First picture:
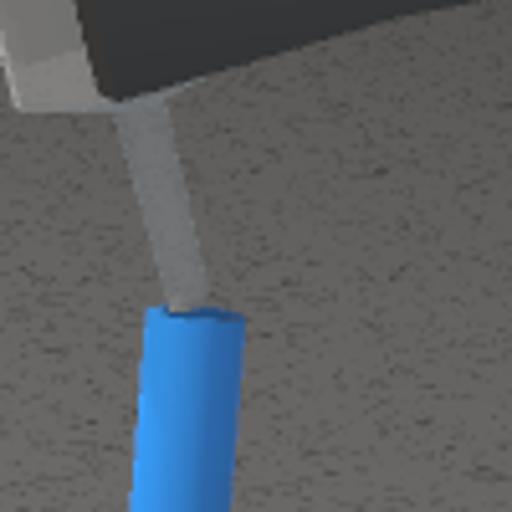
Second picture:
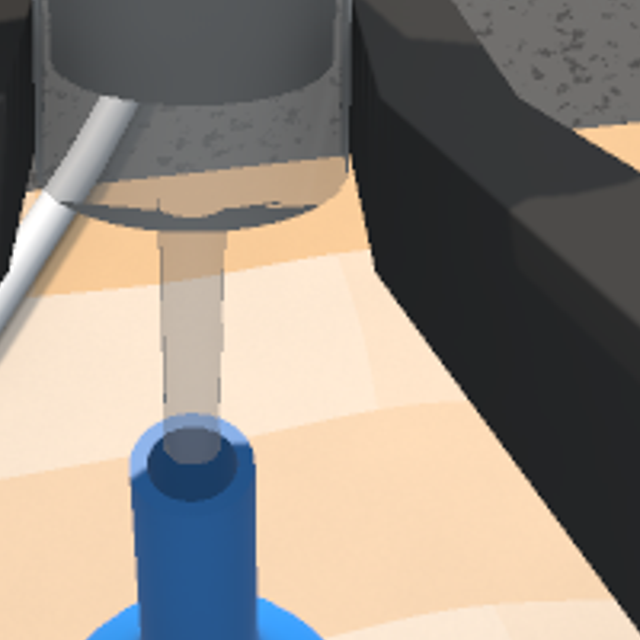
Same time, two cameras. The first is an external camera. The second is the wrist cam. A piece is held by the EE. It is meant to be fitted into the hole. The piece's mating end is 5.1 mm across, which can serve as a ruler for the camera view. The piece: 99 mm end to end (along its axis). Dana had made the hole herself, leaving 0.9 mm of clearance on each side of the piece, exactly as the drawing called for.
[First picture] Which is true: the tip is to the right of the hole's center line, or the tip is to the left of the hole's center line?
left
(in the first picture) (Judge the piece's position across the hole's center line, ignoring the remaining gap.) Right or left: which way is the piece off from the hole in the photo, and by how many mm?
Left, 0.6 mm
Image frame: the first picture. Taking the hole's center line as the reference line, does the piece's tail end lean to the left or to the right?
left
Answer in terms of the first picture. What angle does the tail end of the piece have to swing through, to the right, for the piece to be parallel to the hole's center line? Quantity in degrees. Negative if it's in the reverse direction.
18
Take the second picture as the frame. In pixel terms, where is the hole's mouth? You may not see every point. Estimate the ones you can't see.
(192, 463)
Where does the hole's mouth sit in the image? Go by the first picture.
(196, 314)
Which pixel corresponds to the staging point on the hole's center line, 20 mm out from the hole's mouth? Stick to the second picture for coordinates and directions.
(184, 273)
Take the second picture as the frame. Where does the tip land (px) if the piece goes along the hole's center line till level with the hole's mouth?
(192, 456)
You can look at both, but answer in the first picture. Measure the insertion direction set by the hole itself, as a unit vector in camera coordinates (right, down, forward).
[-0.06, 0.97, 0.22]
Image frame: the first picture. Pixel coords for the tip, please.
(190, 305)
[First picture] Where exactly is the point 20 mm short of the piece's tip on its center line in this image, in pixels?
(140, 107)
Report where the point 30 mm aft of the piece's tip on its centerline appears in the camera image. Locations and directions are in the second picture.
(192, 79)
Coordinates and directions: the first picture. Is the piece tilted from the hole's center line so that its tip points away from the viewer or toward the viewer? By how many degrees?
away, 5°
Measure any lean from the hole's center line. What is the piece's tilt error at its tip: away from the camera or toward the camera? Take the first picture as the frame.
The tip is off by 5° away from the camera.
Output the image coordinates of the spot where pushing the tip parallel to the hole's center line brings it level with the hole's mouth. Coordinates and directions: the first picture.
(189, 313)
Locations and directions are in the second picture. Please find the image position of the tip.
(192, 449)
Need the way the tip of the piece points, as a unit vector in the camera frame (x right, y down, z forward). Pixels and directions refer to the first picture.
[0.26, 0.93, 0.26]
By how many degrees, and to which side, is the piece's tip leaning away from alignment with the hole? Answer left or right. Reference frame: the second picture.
2 degrees, left
